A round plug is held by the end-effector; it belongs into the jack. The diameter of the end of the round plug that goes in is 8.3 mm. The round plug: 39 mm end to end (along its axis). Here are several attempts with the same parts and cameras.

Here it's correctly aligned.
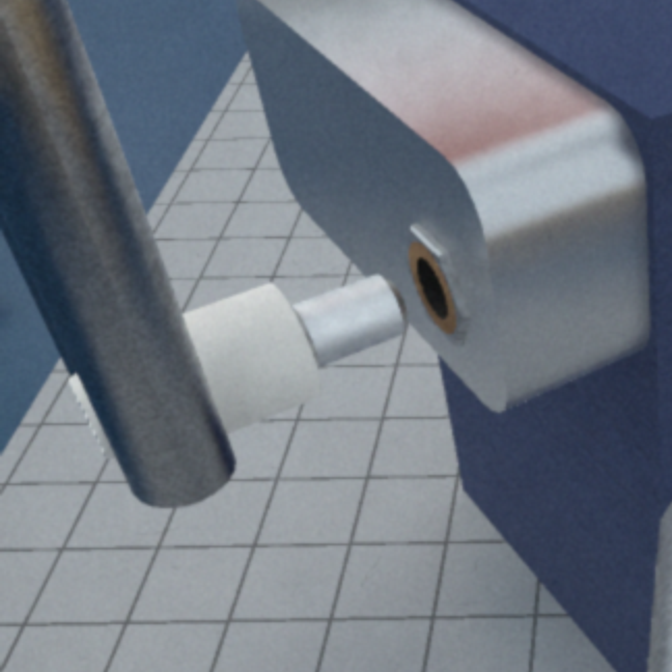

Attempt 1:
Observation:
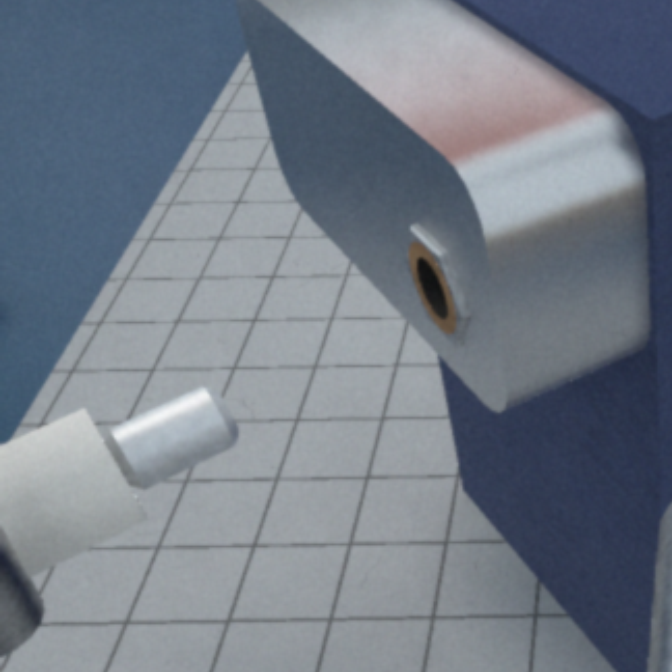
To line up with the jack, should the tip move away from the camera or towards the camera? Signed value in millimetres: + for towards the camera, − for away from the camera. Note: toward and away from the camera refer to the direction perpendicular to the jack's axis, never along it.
3.9

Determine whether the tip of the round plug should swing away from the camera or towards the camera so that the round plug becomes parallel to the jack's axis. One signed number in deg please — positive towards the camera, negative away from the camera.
-1

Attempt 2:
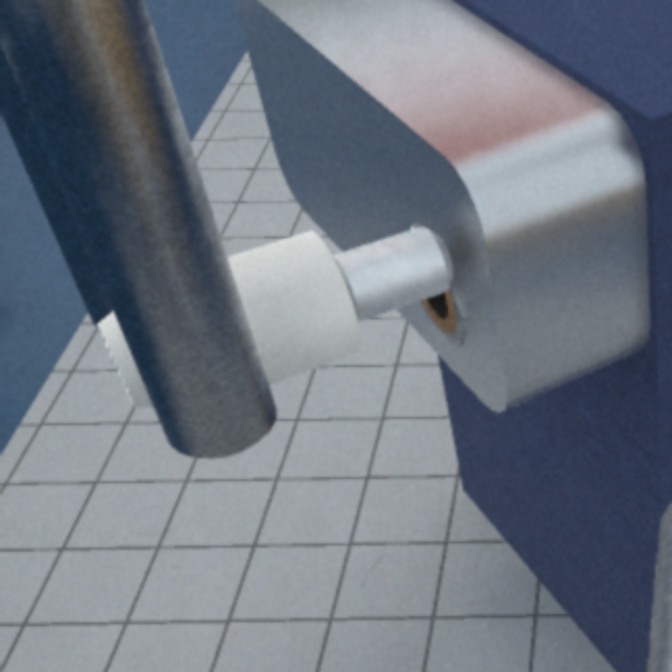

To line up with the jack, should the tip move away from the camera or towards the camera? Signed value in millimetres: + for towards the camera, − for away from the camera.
-9.6

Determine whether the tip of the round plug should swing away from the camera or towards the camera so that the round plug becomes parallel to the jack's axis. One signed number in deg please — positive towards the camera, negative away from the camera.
-2

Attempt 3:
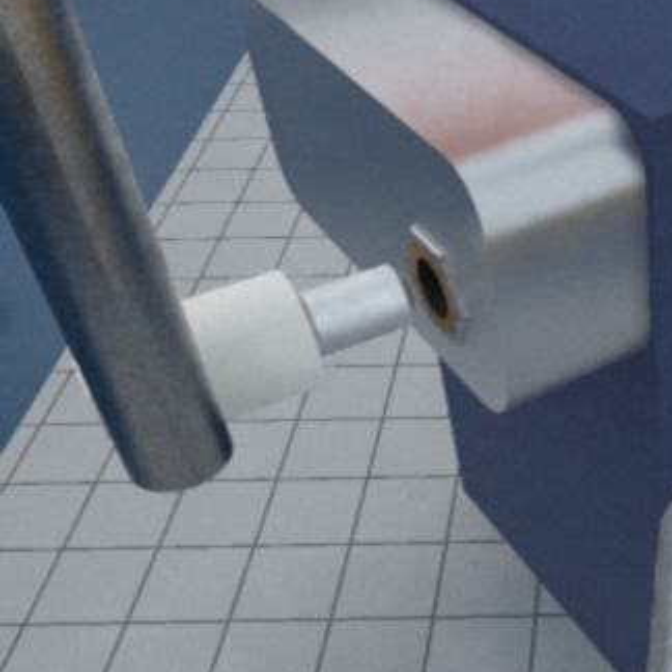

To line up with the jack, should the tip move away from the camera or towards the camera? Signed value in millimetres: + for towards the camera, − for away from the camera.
-1.7

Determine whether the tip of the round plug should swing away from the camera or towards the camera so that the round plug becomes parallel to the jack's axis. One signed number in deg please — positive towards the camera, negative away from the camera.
-3

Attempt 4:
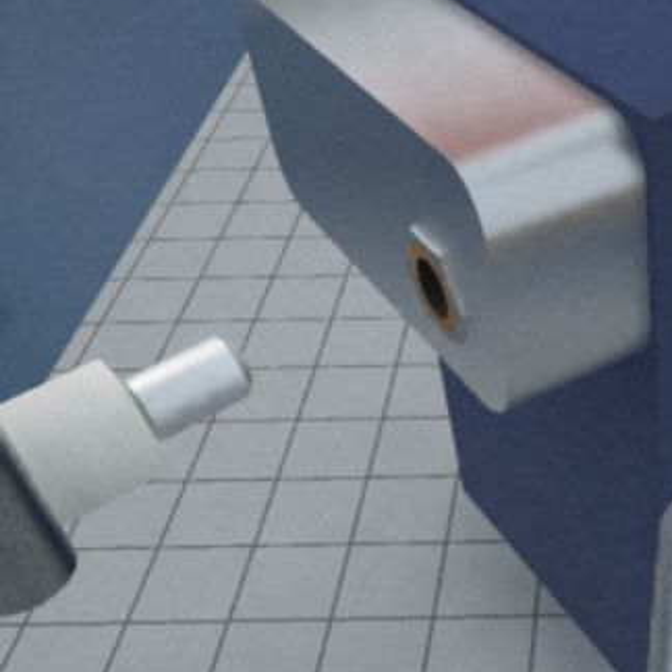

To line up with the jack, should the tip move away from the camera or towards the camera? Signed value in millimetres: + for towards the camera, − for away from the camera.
1.7

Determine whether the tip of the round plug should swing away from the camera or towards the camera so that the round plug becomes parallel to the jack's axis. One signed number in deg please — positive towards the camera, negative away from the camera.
5

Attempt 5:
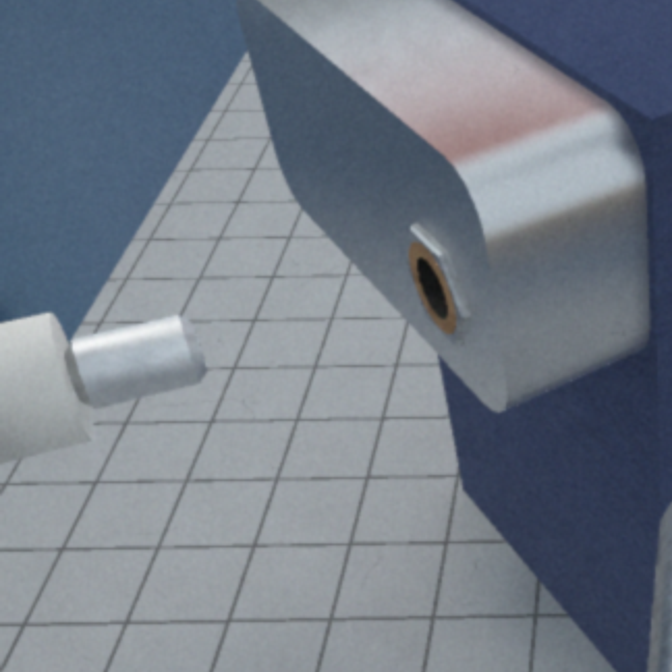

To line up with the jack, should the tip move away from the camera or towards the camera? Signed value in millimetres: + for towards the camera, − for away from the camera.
-2.3

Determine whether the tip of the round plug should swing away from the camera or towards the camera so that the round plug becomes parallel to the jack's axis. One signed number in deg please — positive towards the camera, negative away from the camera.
-7

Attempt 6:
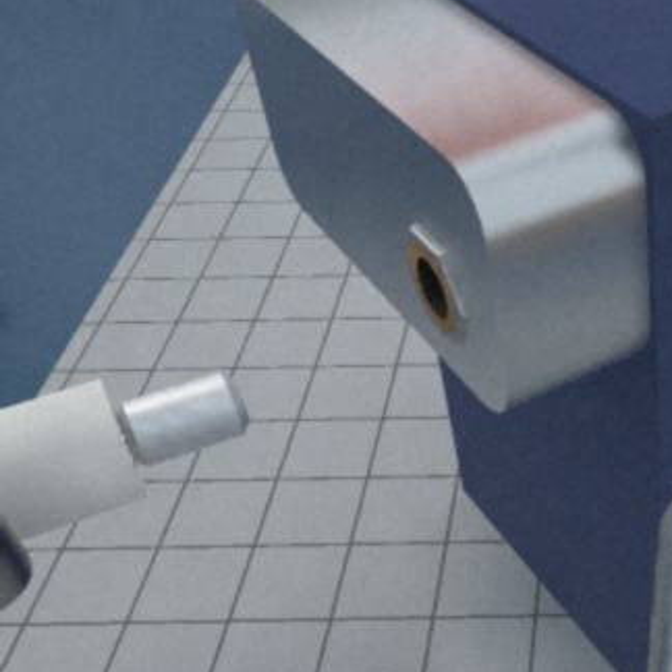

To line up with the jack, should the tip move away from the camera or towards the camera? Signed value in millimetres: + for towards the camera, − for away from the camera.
3.4

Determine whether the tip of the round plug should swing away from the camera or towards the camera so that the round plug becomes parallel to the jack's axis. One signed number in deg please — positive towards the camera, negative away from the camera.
-4

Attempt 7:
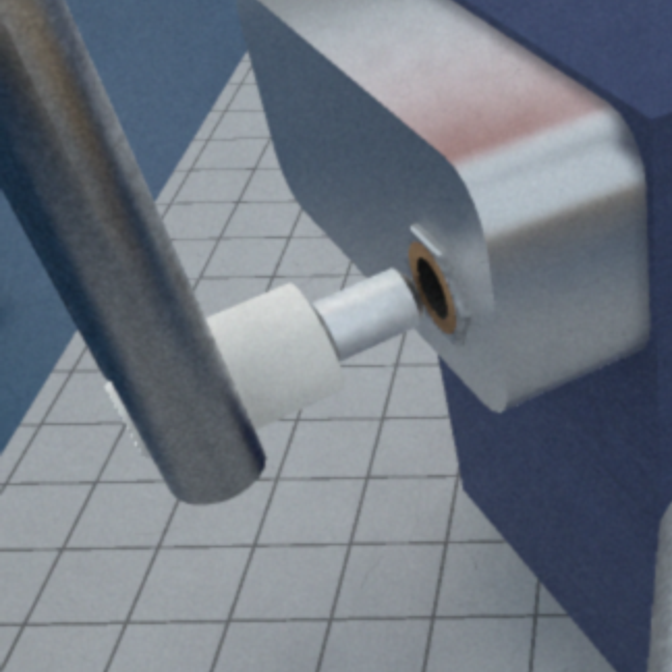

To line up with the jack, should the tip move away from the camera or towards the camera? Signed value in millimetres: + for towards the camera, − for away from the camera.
4.3

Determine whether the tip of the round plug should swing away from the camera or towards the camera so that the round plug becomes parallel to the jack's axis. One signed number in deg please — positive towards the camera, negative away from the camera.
-2
